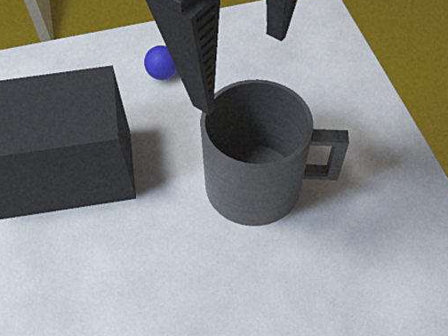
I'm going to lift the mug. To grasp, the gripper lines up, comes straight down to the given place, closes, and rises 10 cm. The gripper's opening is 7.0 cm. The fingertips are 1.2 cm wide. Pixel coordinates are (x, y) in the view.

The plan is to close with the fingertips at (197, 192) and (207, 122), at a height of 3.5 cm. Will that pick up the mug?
No
